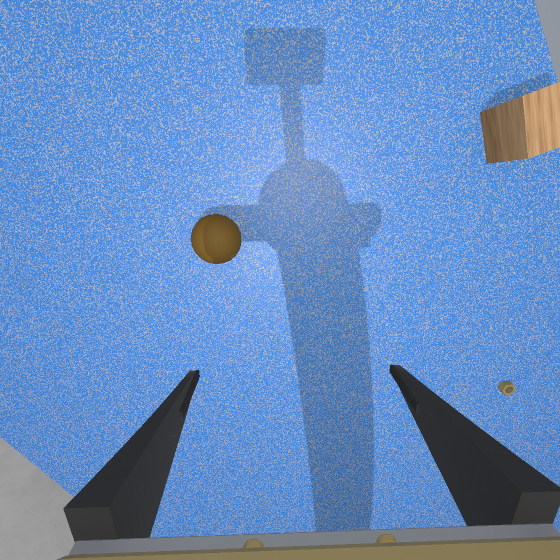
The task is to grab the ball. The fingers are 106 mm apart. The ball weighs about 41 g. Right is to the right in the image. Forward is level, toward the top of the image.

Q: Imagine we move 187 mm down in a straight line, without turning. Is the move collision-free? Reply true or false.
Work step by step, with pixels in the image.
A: Path of the gripper's tip: (295, 370) to (283, 275)
Height above the table: 182 mm to -5 mm
After 183 mm, a finger hits the table at (329, 273).
Answer: false
